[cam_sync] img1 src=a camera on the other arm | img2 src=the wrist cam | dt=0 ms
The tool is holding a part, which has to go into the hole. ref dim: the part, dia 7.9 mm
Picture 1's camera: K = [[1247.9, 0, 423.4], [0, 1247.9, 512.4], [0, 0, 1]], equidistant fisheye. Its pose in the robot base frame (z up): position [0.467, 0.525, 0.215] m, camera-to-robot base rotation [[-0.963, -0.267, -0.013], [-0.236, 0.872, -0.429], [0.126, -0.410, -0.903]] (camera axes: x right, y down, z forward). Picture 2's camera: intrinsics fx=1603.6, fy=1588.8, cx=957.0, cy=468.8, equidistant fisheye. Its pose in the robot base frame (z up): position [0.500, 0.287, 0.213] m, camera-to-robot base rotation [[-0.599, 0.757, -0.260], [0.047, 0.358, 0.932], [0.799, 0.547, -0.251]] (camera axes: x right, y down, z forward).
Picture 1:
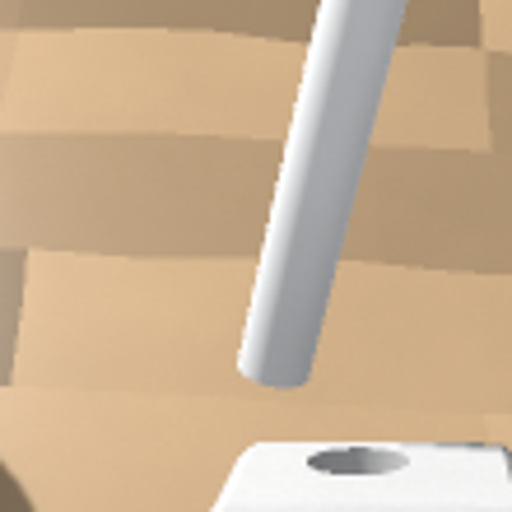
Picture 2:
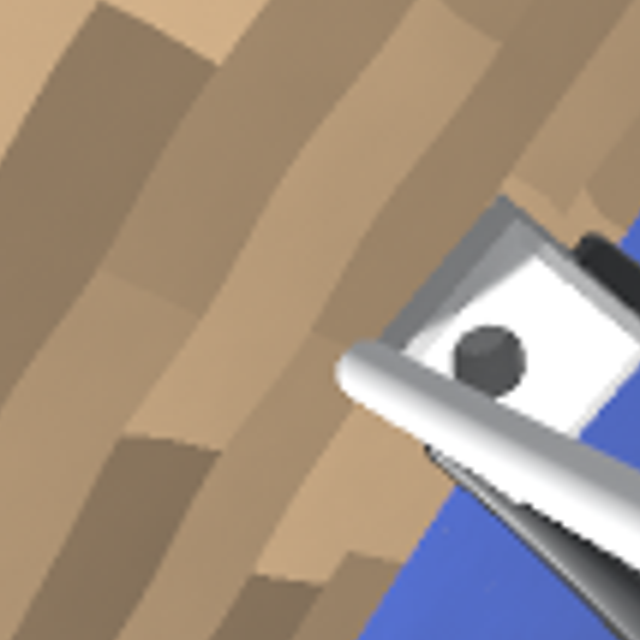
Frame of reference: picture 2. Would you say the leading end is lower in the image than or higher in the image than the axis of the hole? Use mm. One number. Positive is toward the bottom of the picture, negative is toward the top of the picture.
-2.4
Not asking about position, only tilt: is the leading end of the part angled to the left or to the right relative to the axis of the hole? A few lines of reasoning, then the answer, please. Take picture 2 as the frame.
Leading end at (366, 370)
50 mm back along its center line: (546, 468)
If it were straight, that would be at (370, 496)
The difference has a component of 179.1 px to the right
At about 9.98 px/mm, that's 179.1 / 9.98 = 17.9 mm
Its tail end leans asin(17.9 / 50) = 21° that way, so its leading end points to the left
Answer: Left
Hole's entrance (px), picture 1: (358, 461)
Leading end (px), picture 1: (273, 369)
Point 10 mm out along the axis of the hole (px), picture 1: (357, 362)
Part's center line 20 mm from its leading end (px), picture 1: (313, 200)
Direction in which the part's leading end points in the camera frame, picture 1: [-0.26, 0.81, 0.53]
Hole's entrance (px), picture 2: (488, 362)
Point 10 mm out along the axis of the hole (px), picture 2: (495, 381)
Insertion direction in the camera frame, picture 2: [-0.35, -0.31, 0.88]
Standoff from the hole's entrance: 6.6 mm
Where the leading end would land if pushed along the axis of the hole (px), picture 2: (366, 357)
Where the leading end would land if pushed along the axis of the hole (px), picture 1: (275, 428)
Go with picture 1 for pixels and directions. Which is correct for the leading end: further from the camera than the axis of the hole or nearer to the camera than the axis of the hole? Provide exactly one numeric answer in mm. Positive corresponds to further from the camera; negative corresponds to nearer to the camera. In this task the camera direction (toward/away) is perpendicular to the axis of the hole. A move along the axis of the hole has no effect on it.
13.9
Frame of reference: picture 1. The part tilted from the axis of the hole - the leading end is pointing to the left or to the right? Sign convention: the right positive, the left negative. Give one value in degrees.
-13
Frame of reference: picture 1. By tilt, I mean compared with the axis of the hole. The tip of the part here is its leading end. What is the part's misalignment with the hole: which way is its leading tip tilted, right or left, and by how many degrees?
Left, 13 degrees
